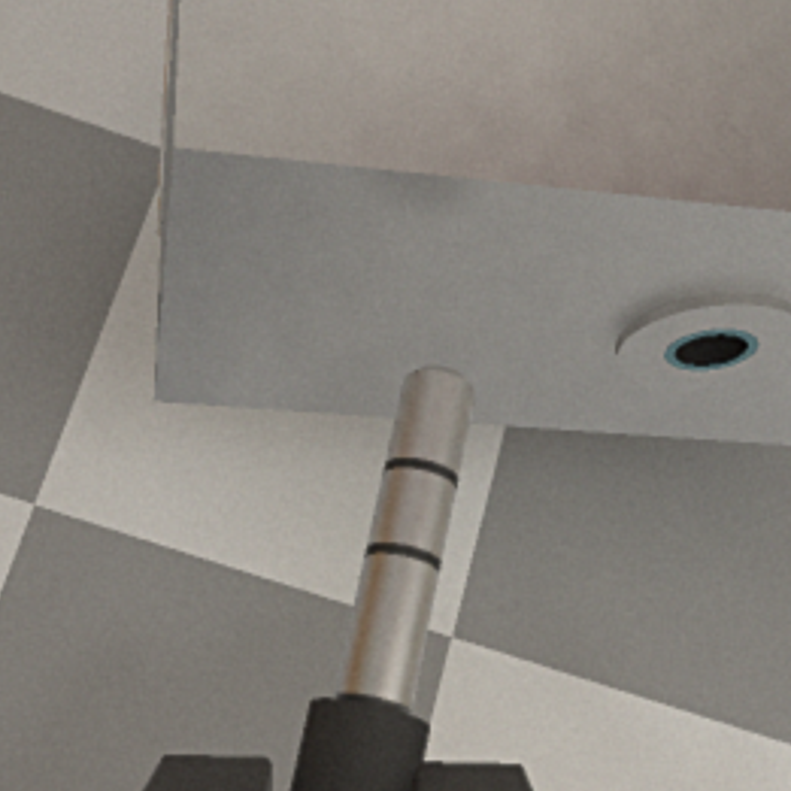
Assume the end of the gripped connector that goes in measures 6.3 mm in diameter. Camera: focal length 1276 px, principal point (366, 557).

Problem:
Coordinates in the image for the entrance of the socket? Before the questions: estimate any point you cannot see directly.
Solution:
(711, 350)
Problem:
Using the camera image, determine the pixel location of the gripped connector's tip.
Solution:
(441, 377)
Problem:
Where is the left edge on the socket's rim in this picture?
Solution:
(674, 353)
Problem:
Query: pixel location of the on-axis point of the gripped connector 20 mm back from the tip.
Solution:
(395, 596)
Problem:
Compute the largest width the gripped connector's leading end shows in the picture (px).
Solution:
51
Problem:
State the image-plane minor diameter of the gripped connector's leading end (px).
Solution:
22
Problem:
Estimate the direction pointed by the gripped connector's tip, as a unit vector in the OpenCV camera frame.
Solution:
[0.21, -0.93, 0.29]
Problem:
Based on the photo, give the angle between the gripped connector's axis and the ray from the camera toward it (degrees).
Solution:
64
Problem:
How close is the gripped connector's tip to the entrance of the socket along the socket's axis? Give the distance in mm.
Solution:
9.2 mm
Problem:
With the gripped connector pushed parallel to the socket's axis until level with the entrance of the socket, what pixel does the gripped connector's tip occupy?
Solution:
(438, 283)
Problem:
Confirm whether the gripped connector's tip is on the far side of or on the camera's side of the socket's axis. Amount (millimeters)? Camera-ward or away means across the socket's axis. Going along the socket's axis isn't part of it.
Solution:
18.6 mm to the camera's side
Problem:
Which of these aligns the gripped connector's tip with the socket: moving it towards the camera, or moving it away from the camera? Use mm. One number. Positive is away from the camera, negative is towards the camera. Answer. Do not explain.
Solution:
18.6
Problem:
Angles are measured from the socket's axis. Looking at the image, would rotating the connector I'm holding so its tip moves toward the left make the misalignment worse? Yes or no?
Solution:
No
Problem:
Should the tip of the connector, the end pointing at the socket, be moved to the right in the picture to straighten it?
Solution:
No
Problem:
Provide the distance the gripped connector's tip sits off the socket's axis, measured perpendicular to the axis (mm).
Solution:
30.8
